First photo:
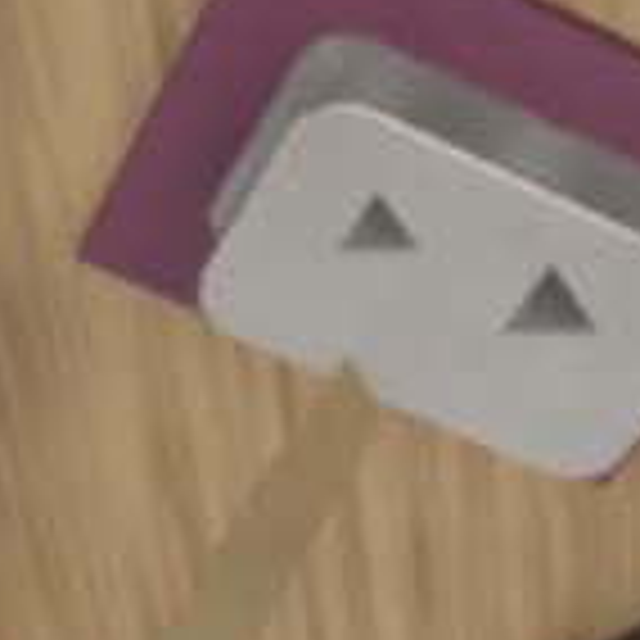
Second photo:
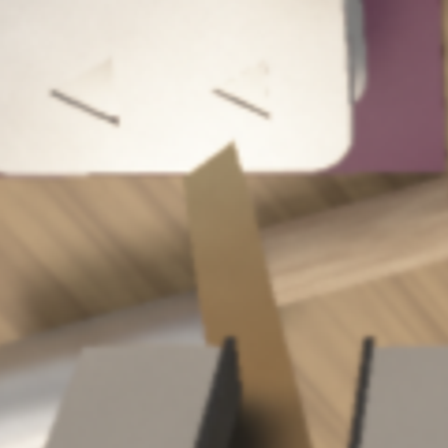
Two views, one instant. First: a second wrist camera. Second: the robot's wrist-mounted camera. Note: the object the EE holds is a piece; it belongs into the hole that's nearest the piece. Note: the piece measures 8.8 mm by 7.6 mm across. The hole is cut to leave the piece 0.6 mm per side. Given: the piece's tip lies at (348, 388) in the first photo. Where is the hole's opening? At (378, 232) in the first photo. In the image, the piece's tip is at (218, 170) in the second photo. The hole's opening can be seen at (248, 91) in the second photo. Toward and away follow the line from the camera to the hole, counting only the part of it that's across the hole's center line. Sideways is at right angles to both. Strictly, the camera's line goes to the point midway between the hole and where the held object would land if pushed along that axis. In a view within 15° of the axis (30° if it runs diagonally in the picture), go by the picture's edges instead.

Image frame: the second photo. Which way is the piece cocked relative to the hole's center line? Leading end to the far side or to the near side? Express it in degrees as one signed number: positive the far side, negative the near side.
16

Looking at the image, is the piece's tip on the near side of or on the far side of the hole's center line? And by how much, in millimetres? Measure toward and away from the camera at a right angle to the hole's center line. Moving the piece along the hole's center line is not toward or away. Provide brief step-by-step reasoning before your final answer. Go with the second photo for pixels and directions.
The second photo: leading end at (218, 170), hole at (248, 91)
The first photo: leading end at (348, 388), hole at (378, 232)
Let g be the gap along the axis, d the offset away from the second photo's camera, and s the offset to the right in the second photo
s ≈ 0.3 mm
In the second photo it looks 11.6 mm out along the axis: 0.55 g + 0.83 d = 11.6
In the first photo it looks 17.6 mm out along the axis: 0.59 g - 0.5 d - 0.63 s = 17.6
Solving: g = 26.9 mm, d = -3.8 mm
=> Near side, 3.8 mm

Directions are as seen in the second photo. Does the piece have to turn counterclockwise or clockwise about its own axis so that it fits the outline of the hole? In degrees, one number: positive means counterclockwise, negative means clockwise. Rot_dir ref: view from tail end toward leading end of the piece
1

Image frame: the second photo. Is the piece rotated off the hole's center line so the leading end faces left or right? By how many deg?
Left, 14°
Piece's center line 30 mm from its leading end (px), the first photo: (231, 580)
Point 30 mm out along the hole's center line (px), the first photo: (376, 392)
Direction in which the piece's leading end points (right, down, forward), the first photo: [0.41, -0.43, 0.80]
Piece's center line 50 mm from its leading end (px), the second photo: (259, 368)
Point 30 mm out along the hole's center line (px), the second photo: (202, 204)
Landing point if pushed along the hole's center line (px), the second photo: (257, 72)
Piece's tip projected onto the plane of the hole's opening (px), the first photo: (353, 245)

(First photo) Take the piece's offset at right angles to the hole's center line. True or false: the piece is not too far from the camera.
False

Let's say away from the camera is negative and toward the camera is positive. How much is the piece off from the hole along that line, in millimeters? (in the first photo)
-2.2 mm
